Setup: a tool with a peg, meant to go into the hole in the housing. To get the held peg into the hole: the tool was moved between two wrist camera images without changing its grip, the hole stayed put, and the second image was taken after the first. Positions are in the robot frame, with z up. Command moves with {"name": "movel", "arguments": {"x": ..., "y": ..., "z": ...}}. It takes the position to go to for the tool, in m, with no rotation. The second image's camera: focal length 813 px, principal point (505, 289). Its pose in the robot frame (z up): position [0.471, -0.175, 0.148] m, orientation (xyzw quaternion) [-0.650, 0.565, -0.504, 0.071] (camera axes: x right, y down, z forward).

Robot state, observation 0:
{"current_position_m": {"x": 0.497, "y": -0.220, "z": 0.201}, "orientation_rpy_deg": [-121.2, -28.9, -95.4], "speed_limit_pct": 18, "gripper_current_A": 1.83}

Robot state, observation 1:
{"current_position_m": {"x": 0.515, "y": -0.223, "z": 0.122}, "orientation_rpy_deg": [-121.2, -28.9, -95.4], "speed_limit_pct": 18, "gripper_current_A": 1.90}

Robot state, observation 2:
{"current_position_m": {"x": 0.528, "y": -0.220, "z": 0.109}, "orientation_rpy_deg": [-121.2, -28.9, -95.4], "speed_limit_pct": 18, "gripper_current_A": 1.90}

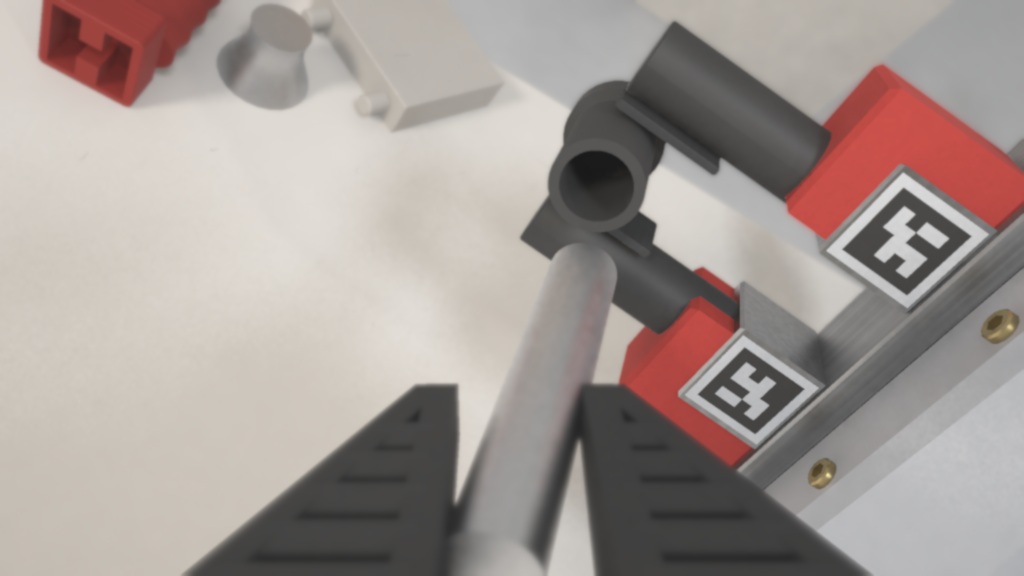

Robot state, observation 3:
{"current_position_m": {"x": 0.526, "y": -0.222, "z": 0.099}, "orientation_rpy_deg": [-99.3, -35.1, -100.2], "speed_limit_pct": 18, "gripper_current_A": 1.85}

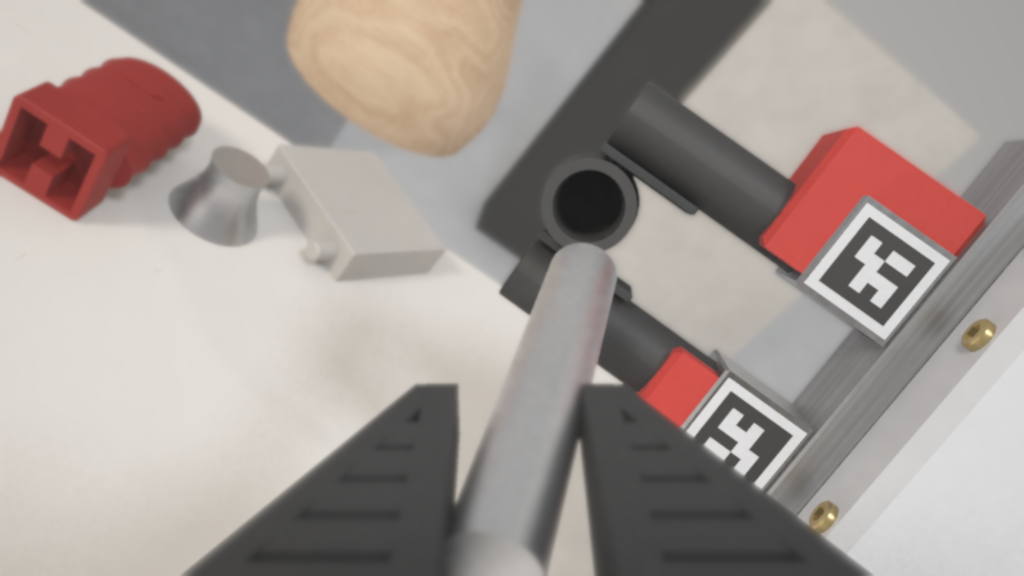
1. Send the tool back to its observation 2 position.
{"name": "movel", "arguments": {"x": 0.528, "y": -0.220, "z": 0.109}}
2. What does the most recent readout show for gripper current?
1.85 A
